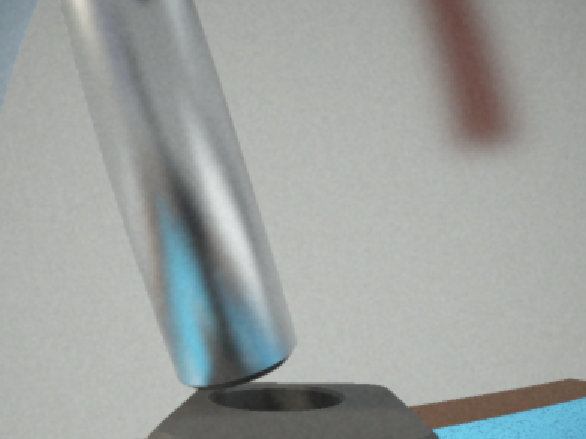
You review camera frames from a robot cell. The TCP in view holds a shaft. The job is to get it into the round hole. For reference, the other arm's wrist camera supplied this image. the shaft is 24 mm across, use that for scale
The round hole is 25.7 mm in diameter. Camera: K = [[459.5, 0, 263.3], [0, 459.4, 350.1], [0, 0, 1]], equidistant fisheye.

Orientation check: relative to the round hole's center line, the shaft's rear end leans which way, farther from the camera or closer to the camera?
Closer
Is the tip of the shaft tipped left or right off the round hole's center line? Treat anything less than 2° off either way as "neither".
Right
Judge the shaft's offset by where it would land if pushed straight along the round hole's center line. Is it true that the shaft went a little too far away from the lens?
No
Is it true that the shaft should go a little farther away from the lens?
Yes
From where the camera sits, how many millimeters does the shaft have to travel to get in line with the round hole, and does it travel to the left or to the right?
7 mm, to the right
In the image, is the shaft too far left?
Yes
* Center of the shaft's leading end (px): x=239, y=365
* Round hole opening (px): x=277, y=395
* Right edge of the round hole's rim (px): x=340, y=395
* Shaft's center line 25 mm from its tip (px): x=198, y=239
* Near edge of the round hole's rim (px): x=279, y=410
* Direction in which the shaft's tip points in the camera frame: [0.28, 0.91, 0.31]
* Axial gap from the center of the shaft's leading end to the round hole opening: 0.6 cm
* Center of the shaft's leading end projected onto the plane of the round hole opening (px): x=239, y=398
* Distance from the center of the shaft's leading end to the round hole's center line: 0.8 cm
